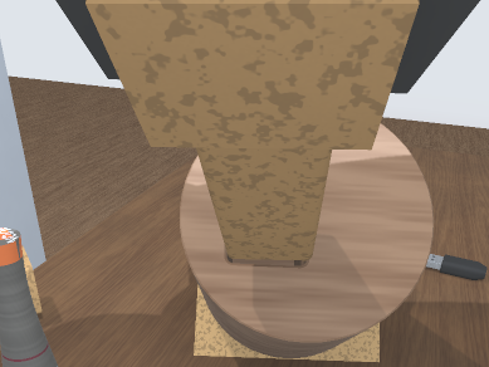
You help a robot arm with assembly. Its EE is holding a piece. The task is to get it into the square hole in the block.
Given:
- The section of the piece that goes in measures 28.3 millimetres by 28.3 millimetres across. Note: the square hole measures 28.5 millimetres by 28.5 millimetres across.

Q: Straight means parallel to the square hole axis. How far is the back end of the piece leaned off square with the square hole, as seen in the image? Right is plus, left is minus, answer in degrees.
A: -4°
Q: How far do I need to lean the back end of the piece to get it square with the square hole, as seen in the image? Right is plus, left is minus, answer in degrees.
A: 4°
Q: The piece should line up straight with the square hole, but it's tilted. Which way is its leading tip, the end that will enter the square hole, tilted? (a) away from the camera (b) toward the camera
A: b
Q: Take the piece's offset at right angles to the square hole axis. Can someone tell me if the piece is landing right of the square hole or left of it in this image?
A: It's landing right of it.
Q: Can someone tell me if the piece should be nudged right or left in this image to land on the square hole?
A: It should be nudged left.
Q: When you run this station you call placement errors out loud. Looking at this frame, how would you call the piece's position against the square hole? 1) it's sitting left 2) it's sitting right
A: 2
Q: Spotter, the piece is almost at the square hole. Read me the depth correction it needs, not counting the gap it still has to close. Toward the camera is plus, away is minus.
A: -2 mm
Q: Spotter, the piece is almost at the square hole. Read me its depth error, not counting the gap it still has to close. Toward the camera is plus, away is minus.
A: +2 mm
